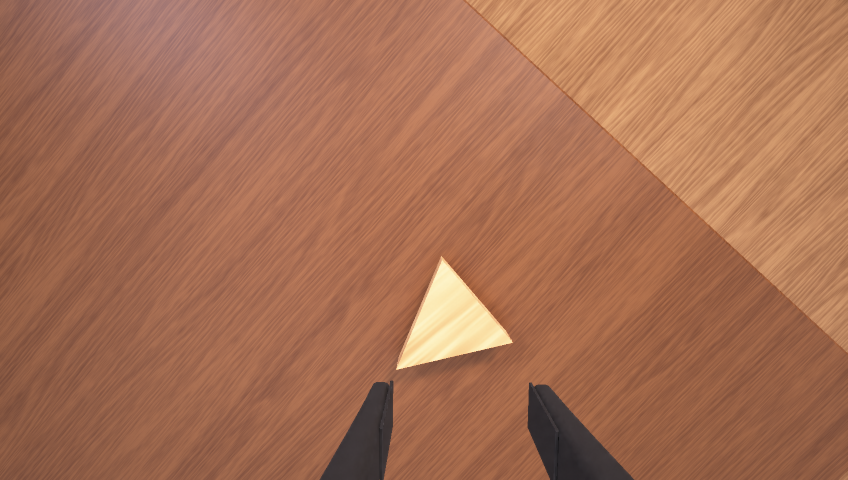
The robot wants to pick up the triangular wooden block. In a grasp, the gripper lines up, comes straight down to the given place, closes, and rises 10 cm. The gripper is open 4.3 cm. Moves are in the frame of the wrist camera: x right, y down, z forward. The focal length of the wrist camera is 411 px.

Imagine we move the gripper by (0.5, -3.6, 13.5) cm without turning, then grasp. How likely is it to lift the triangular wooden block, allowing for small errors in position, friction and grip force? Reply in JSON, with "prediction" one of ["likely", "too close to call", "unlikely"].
{"prediction": "too close to call"}
